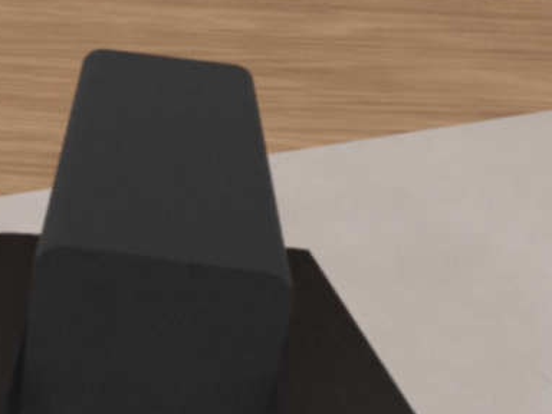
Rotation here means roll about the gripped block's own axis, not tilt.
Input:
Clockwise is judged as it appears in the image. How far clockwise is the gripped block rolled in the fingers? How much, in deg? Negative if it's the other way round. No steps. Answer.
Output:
5
